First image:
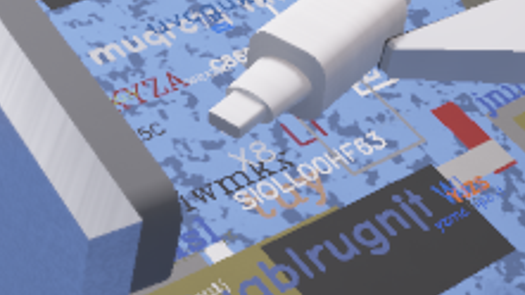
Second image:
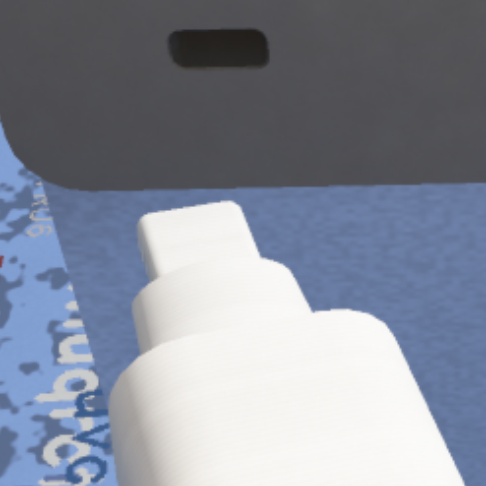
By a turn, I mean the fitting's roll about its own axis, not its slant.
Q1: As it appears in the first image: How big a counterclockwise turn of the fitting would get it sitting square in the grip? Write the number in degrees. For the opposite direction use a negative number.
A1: -6

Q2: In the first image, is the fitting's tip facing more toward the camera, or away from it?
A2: Toward

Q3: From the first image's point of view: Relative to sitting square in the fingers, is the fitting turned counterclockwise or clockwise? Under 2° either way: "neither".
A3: Counterclockwise
